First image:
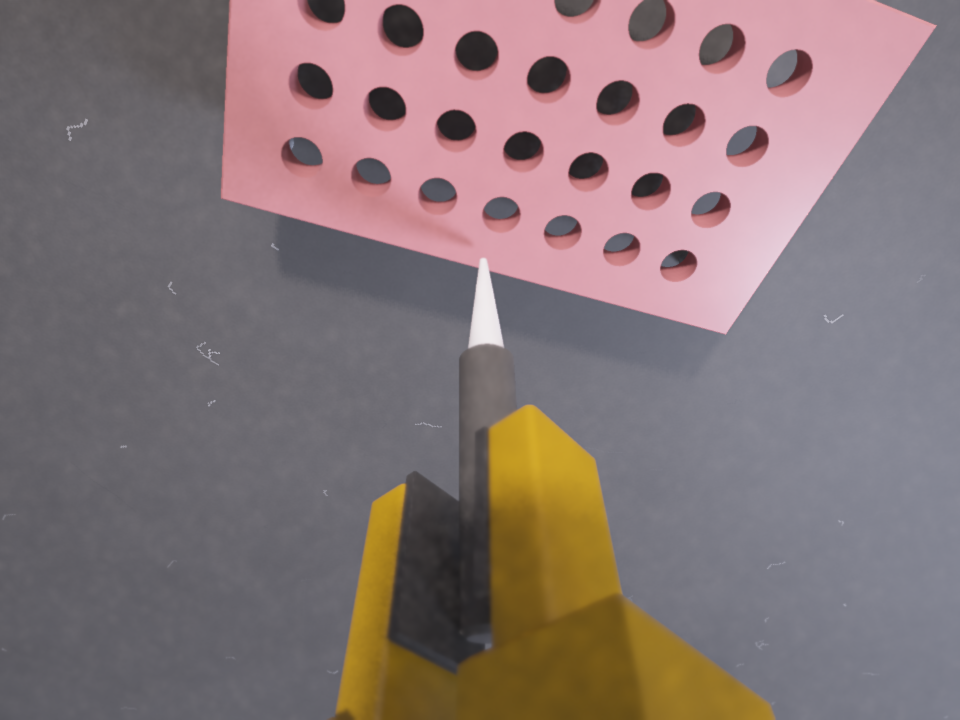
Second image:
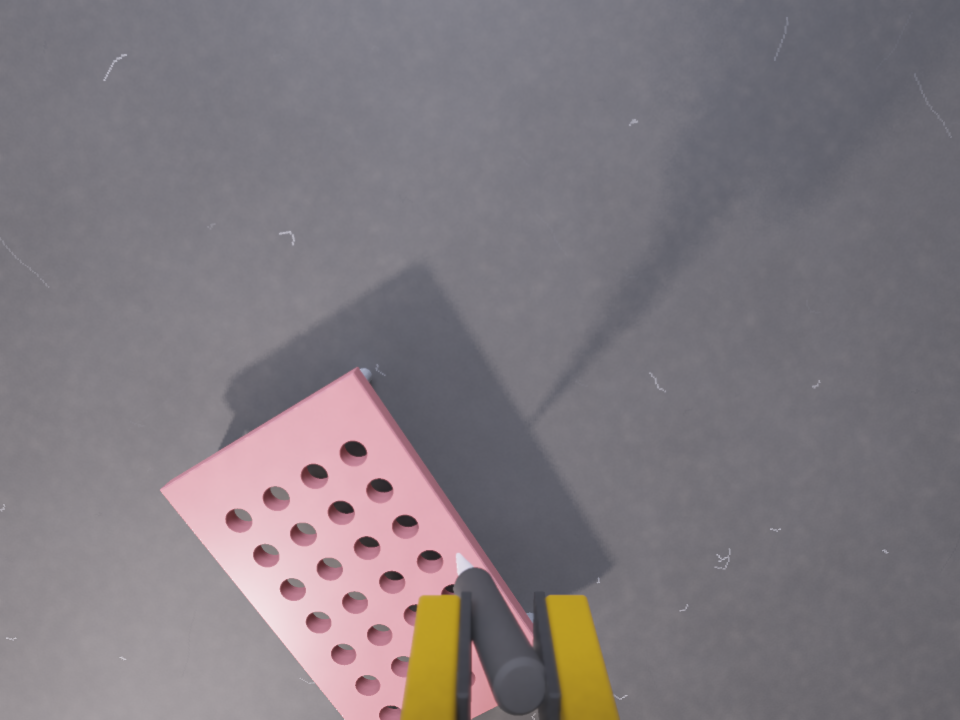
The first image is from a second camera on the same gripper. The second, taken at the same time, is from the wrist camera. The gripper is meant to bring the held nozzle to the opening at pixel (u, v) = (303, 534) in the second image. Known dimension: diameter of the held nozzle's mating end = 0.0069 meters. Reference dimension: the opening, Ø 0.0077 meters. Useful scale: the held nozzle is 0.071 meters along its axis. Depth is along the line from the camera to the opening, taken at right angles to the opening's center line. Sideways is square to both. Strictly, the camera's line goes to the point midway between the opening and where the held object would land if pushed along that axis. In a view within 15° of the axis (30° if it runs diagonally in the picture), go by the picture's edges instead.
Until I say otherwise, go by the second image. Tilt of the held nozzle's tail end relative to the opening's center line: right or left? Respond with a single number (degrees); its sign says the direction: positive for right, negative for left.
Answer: 6

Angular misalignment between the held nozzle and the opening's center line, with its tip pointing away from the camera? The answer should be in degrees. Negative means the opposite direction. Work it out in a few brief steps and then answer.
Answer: Tip at [458, 555]
50 mm back along its center line: [496, 634]
If it were straight, that would be at [449, 693]
The difference has a component of 60.5 px towards the camera
At about 4.25 px/mm, that's 60.5 / 4.25 = 14.2 mm
Its tail end leans asin(14.2 / 50) = 16° that way, so its tip points away from the camera
So: 16

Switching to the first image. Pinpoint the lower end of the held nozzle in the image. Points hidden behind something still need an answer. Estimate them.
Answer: [483, 260]

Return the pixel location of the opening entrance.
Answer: [683, 125]

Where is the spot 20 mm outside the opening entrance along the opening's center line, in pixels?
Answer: [718, 165]

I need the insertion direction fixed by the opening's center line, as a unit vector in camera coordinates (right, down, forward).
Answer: [0.00, -0.62, 0.79]

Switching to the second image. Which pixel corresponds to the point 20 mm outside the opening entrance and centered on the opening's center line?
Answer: [281, 575]

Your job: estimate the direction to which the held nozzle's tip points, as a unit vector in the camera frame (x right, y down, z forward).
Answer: [-0.19, 0.00, 0.98]

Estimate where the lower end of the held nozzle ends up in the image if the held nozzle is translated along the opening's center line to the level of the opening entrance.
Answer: [458, 549]

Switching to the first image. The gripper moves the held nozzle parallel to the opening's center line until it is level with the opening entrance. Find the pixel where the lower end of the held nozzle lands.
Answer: [483, 253]

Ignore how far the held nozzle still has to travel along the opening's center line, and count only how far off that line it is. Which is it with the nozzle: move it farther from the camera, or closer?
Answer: Move it closer to the camera, 10.7 mm.
